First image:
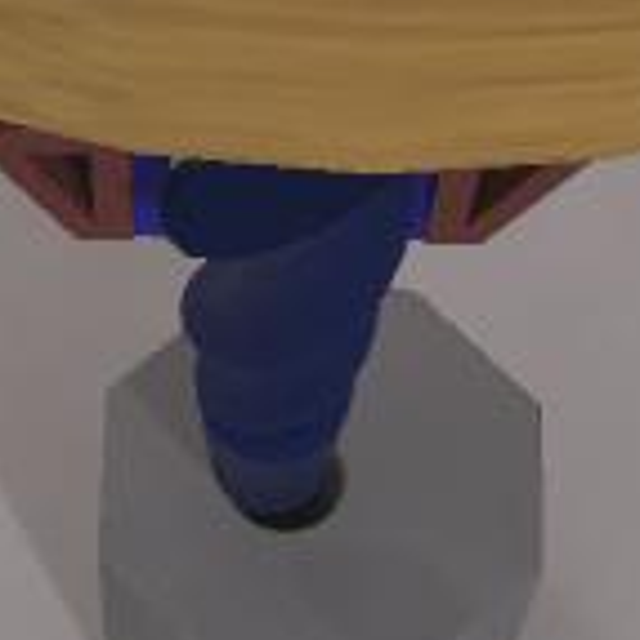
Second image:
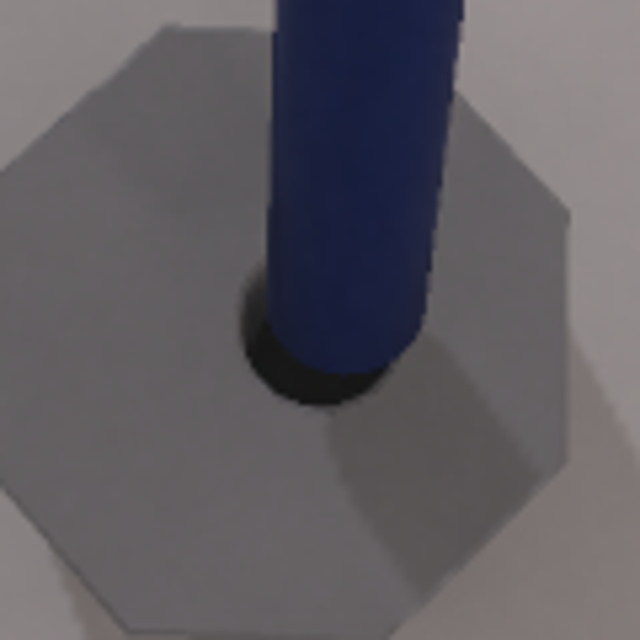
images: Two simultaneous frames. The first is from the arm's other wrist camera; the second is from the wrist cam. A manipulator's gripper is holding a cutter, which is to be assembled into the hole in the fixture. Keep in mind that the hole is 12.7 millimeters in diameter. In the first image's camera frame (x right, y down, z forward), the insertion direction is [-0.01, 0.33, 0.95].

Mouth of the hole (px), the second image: [320, 323]
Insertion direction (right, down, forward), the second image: [-0.01, 0.33, 0.95]
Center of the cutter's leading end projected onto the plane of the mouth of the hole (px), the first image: [267, 480]
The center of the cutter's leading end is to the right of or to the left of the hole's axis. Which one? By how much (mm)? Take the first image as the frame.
Left, 2 mm
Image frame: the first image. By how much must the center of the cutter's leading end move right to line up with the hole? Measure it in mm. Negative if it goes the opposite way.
2
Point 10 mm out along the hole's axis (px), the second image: [319, 310]
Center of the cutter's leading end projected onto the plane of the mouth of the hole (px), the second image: [345, 315]
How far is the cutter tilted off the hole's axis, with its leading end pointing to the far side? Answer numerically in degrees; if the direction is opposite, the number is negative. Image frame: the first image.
21.8
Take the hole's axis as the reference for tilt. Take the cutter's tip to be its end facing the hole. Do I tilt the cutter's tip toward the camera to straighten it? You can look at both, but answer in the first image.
Yes.
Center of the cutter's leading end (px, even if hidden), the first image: [269, 456]
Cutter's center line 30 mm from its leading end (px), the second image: [361, 99]
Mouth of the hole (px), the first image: [285, 475]
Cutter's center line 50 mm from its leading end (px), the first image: [273, 397]
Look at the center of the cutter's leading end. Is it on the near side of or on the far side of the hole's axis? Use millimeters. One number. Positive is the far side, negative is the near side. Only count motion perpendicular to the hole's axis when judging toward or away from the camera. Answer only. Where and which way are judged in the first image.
-1
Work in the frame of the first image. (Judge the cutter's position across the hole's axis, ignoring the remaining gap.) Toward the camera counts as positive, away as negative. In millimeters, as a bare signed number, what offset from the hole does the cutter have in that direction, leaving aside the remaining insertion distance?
1
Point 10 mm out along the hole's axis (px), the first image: [289, 431]
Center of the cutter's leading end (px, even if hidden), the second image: [345, 307]
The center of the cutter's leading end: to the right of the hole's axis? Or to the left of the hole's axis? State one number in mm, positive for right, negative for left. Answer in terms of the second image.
2
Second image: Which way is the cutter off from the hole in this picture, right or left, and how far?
Right, 2 mm
